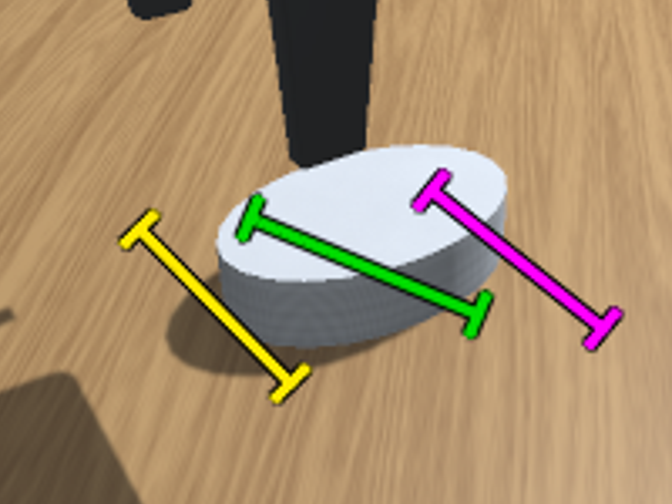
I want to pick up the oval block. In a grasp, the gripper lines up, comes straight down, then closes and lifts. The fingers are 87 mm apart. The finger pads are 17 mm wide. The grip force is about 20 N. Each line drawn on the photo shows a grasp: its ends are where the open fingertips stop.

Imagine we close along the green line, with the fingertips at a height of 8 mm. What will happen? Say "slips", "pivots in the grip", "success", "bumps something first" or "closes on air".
success
